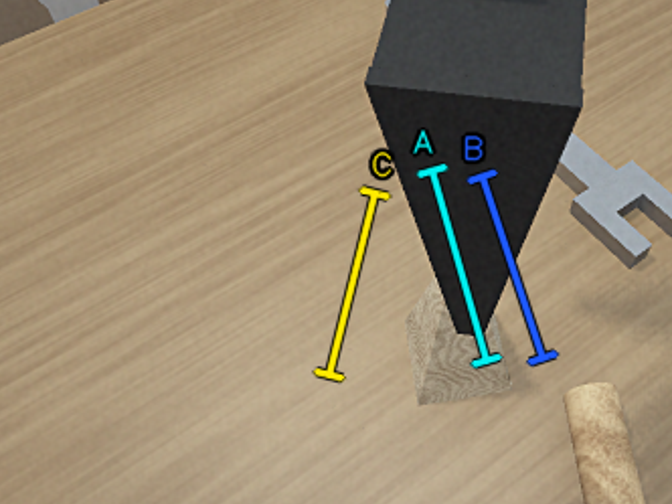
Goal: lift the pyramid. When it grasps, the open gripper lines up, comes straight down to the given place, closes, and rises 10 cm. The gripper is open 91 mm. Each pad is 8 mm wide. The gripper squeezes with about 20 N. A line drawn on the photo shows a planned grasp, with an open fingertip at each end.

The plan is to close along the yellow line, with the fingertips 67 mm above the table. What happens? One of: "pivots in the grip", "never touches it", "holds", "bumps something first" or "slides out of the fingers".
never touches it
